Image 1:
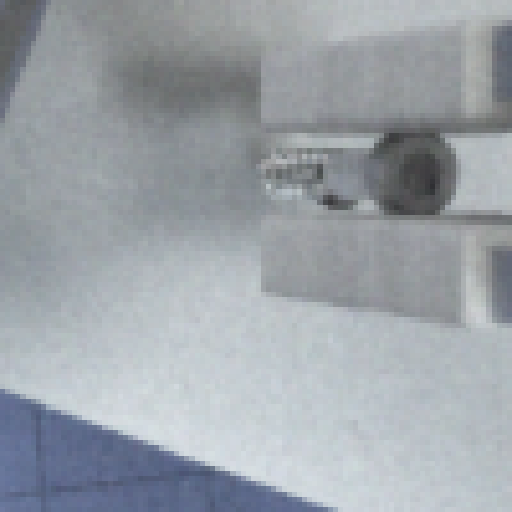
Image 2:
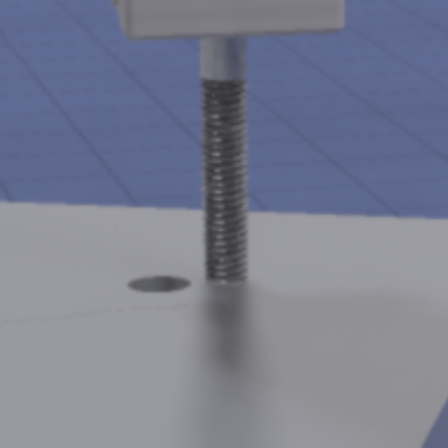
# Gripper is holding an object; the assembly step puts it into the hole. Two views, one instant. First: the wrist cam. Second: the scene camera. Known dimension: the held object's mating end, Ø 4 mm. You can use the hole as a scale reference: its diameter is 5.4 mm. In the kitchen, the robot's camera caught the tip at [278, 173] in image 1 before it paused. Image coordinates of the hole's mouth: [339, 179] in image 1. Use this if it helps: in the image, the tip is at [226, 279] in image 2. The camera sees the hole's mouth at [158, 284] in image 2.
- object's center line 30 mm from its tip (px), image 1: [405, 173]
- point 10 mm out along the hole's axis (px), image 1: [380, 185]
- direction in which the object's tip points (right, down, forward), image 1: [-0.32, 0.03, 0.95]
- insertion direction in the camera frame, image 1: [-0.32, -0.01, 0.95]
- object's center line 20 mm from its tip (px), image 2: [223, 46]
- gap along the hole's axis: 0.2 mm
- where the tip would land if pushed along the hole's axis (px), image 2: [226, 282]
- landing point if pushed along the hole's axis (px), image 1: [277, 173]
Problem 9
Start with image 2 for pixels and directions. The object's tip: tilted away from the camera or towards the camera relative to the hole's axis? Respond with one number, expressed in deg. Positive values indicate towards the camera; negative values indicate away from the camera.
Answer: -2.7
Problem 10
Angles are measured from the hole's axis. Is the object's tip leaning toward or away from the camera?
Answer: It's leaning away from the camera.
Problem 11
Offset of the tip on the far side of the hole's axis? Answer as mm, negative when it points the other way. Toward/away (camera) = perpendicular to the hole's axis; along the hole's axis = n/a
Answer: 0.1
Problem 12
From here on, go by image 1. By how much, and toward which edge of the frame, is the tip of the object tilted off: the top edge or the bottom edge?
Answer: 2.7° toward the bottom edge
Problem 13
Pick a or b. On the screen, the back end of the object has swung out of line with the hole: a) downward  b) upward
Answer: b
